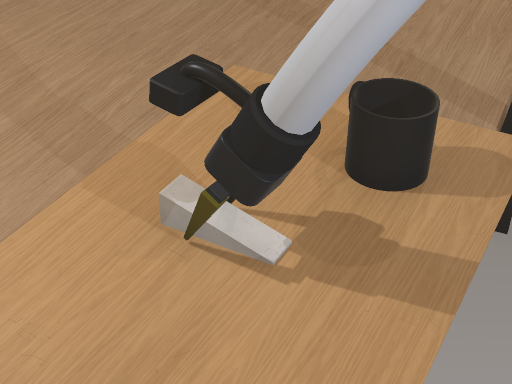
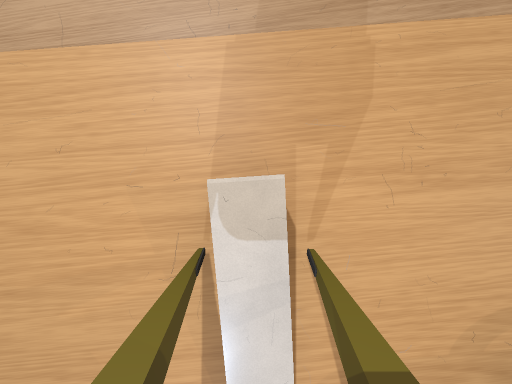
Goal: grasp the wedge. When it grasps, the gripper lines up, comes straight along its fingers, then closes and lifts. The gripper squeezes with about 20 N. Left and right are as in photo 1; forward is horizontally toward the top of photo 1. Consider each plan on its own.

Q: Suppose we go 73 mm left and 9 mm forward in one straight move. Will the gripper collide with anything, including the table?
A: Yes.

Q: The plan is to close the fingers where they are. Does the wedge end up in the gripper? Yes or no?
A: Yes

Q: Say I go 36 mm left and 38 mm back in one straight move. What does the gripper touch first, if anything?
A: The wedge

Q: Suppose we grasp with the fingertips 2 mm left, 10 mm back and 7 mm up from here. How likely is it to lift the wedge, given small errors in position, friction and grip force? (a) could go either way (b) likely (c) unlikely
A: b

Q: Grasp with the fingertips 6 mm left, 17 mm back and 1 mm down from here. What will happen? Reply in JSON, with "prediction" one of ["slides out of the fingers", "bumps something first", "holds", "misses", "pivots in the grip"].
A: {"prediction": "bumps something first"}

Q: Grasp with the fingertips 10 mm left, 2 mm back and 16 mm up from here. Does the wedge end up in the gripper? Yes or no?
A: Yes

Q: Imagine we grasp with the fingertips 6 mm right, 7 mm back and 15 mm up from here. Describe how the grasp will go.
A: It's held firmly, and lifts cleanly.

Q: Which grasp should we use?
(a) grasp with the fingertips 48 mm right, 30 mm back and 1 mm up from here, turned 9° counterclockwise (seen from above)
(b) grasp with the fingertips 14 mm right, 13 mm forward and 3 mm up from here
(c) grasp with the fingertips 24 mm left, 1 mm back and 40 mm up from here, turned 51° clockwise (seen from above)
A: (a)

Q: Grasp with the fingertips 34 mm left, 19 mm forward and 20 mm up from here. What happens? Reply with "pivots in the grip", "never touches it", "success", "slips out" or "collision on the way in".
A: success
